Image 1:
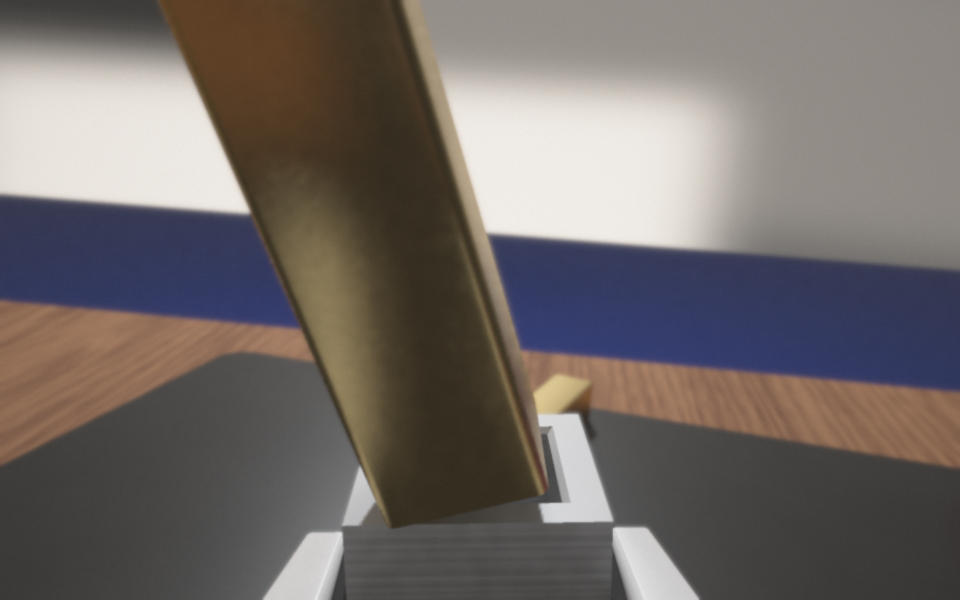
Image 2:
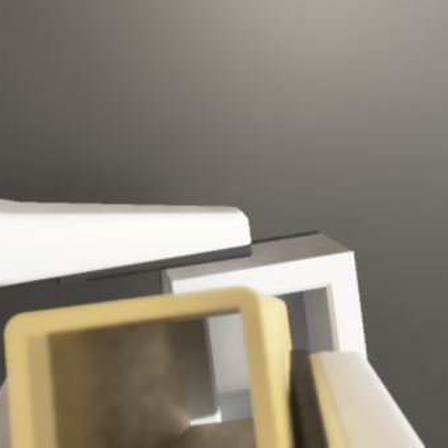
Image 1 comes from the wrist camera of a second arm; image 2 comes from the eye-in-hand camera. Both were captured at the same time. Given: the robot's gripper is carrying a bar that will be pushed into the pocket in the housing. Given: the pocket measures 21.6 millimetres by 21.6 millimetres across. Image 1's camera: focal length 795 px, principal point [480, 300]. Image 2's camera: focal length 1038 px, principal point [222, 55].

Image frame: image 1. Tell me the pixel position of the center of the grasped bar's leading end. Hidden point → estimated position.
[465, 457]
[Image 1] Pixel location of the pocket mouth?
[476, 461]
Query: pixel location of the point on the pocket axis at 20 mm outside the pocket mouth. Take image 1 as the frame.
[475, 324]
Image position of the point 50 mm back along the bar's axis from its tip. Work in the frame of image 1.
[328, 73]
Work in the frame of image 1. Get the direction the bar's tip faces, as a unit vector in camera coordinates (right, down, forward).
[0.26, 0.85, 0.45]
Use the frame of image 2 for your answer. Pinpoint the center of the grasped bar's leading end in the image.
[234, 366]
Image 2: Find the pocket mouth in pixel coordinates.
[275, 359]
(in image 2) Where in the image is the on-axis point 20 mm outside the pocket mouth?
[304, 394]
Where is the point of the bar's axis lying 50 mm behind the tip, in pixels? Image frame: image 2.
[206, 387]
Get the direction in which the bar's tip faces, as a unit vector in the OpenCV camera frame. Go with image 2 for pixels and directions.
[0.08, 0.24, 0.97]
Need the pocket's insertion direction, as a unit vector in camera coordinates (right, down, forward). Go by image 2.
[-0.17, 0.01, 0.99]
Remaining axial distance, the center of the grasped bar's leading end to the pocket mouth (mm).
4.6 mm
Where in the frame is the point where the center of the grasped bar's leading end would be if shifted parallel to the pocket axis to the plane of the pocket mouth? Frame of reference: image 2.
[229, 358]
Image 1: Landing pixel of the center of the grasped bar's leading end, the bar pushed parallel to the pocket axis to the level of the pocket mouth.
[465, 490]
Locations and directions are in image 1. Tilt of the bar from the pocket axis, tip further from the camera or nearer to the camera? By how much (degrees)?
further, 13 degrees
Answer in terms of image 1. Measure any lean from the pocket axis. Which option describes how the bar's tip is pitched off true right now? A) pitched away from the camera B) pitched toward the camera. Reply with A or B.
A
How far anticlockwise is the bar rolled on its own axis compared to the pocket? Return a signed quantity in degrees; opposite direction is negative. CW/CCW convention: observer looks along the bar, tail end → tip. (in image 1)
-1
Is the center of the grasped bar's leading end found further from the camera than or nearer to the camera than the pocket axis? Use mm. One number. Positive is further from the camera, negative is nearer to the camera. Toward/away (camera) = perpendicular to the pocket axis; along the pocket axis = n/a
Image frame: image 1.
-8.1
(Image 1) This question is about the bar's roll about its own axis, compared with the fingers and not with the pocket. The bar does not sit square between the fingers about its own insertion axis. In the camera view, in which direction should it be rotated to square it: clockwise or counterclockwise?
Clockwise
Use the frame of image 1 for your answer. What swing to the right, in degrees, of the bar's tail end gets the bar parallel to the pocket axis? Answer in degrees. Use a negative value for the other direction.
+15
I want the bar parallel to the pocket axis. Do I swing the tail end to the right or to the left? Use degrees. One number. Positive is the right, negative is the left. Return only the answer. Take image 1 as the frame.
+15
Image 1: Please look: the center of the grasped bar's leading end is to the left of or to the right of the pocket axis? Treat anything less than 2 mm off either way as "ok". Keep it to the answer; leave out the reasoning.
ok
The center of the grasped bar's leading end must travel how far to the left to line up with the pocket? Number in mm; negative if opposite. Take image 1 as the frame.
-1.5
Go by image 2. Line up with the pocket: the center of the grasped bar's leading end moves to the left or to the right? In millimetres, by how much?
right, 8.2 mm
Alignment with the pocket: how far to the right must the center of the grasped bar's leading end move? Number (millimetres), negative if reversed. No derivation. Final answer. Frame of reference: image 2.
+8.2
